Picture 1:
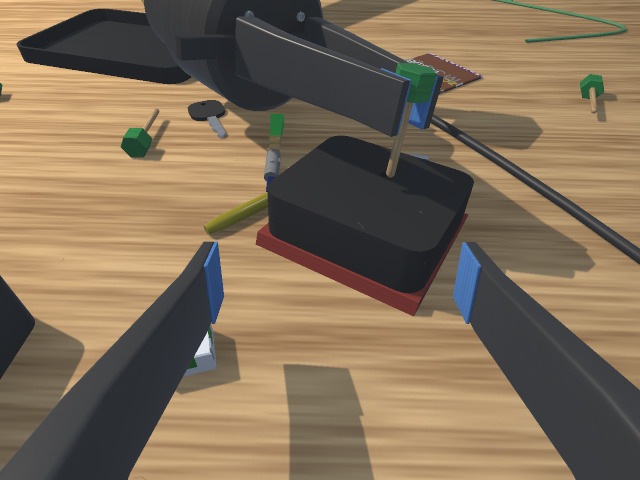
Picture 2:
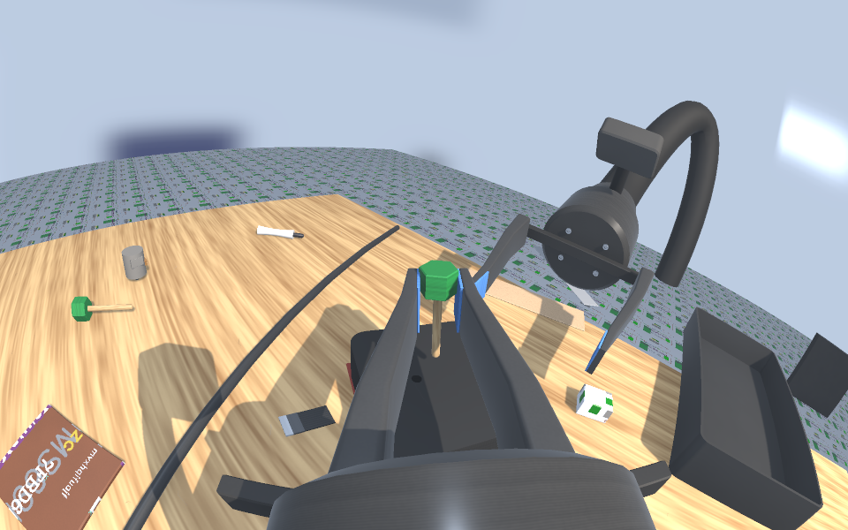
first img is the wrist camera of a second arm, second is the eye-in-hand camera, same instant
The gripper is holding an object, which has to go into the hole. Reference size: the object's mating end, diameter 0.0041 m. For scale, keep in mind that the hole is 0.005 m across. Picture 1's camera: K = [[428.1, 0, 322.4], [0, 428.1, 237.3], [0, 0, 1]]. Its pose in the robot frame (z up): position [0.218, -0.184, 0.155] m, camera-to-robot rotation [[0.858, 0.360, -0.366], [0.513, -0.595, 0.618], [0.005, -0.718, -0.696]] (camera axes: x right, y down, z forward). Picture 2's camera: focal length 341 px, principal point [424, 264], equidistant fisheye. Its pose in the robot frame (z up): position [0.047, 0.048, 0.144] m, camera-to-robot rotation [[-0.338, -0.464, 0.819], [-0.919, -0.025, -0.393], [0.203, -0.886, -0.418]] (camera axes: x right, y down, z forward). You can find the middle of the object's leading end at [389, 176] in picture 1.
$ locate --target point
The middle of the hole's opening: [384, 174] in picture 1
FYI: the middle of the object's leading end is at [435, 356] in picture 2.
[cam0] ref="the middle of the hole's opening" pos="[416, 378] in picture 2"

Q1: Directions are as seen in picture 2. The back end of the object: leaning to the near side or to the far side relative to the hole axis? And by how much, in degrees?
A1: Near side, 1°

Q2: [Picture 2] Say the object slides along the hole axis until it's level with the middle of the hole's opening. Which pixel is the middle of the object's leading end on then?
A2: [433, 366]

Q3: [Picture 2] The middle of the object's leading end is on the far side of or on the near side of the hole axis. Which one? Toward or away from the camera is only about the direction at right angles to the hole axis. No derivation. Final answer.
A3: Far side

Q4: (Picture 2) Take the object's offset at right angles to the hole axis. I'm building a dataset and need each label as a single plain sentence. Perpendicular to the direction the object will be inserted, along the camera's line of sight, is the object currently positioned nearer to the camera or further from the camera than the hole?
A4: It is positioned further from the camera.

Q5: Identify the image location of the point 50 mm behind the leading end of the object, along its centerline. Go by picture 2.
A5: [438, 267]

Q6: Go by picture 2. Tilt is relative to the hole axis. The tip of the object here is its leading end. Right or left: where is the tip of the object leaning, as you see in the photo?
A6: right

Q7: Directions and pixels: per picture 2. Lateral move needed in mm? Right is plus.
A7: -7.2 mm

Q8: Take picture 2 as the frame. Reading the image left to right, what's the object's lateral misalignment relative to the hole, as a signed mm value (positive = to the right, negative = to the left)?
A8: +7.2 mm

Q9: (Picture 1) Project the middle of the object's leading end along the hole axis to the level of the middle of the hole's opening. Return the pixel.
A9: [387, 188]

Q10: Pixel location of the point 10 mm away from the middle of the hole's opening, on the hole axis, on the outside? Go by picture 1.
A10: [387, 157]

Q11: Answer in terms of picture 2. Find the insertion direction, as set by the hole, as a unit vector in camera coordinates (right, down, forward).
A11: [-0.12, 0.88, 0.45]

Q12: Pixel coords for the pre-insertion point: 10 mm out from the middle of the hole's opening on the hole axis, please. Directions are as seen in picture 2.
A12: [419, 364]

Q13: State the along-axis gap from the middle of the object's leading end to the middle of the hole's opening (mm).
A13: 6.7 mm

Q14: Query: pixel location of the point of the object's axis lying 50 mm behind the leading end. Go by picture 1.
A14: [417, 68]

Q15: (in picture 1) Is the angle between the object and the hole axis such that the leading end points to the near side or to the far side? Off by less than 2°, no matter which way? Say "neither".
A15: Near side

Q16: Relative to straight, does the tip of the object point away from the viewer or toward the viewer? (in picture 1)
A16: toward
